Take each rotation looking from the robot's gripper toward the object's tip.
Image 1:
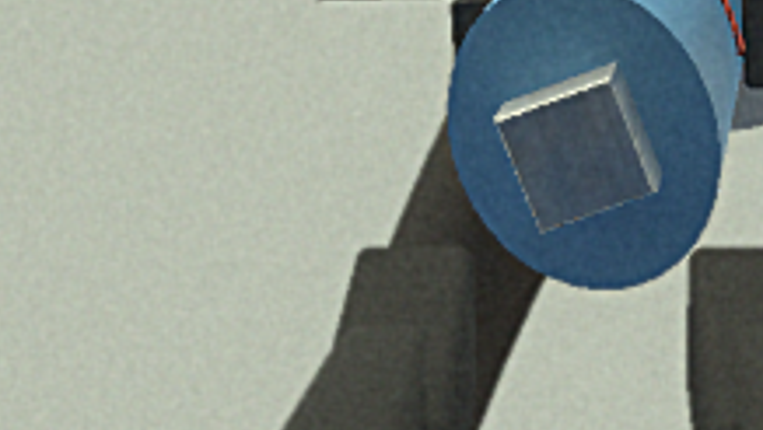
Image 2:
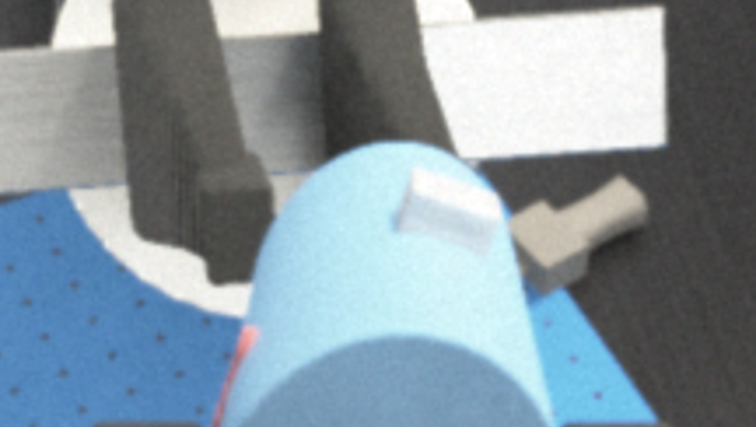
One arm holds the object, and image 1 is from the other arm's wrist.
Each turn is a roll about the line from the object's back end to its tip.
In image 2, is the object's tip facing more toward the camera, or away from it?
away
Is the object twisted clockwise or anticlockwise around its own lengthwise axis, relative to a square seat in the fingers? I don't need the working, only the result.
clockwise
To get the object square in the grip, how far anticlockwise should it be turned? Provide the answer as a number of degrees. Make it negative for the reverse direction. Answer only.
+19
